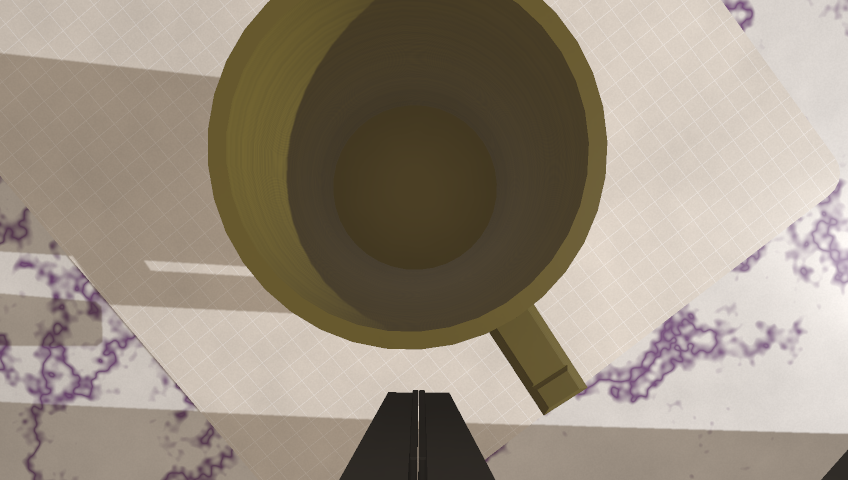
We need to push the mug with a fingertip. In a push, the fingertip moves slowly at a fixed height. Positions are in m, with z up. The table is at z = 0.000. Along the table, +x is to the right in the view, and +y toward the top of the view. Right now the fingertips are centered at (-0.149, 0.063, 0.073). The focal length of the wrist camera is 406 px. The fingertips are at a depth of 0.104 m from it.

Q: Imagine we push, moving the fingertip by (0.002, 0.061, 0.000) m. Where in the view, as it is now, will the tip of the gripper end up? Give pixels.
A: (425, 183)

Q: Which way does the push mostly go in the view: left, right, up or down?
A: up

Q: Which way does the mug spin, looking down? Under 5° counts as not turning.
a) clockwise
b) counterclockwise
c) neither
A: c
